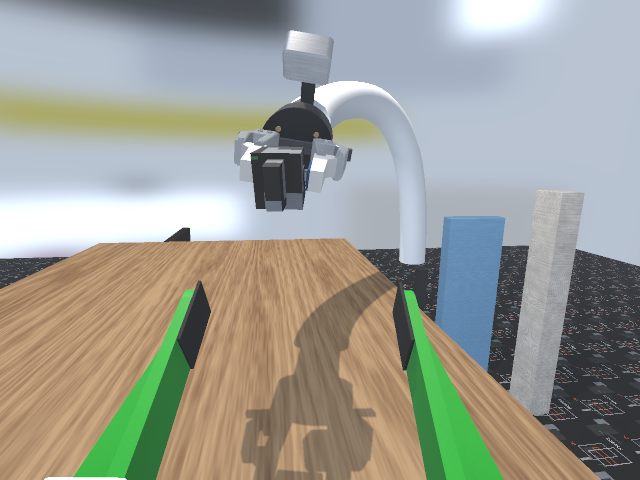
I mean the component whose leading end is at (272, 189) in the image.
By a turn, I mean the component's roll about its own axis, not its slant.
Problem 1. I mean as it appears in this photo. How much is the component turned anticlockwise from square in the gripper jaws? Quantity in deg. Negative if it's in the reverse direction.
9

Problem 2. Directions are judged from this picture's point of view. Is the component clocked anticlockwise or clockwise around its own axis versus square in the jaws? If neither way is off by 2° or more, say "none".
Anticlockwise

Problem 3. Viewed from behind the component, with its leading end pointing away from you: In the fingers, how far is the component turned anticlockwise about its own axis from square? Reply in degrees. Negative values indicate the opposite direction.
-9

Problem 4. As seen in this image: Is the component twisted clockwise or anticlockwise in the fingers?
Anticlockwise
